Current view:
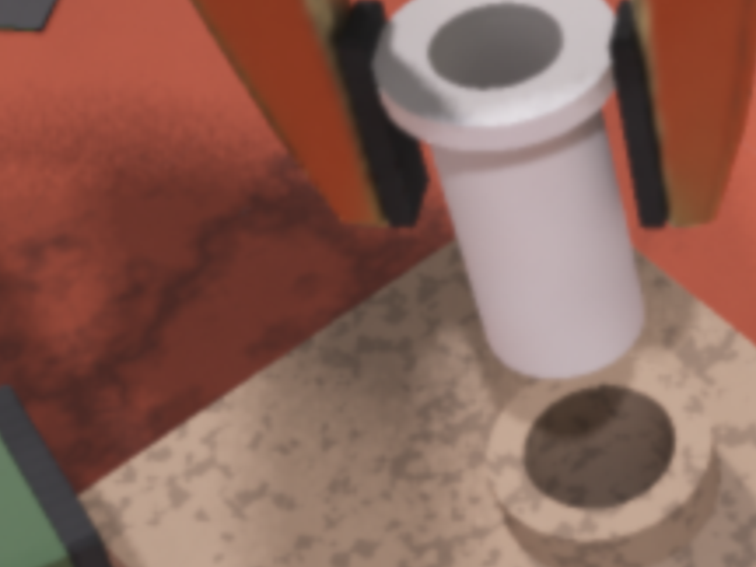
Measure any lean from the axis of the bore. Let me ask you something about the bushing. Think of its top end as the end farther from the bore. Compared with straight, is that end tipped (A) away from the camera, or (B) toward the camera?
A
